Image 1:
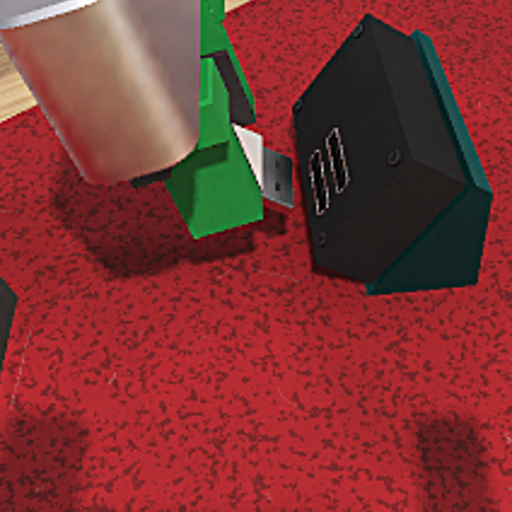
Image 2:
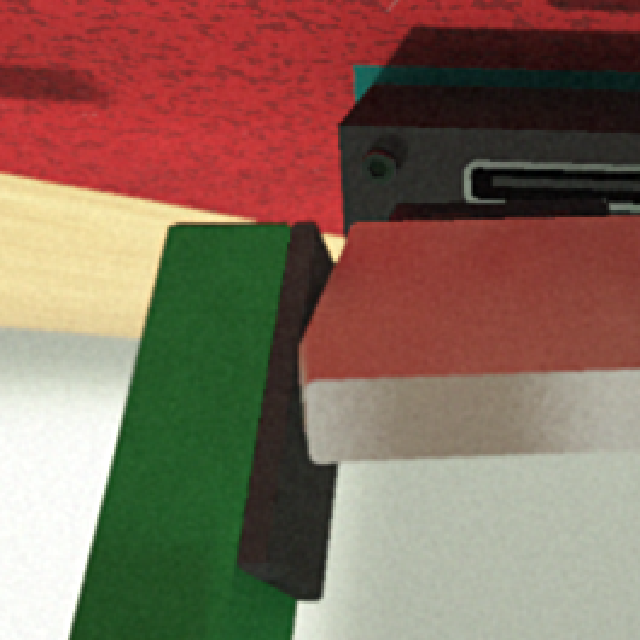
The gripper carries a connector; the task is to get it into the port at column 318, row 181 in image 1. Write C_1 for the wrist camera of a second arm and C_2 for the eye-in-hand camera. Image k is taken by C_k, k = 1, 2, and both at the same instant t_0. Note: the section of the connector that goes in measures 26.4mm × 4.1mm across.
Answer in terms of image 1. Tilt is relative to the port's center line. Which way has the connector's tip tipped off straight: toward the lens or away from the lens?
Toward the lens, by 8°.
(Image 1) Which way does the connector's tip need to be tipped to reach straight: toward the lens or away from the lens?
Away from the lens, by 8°.
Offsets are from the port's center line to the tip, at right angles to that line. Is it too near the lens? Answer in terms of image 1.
Yes
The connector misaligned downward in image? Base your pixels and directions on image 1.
Yes
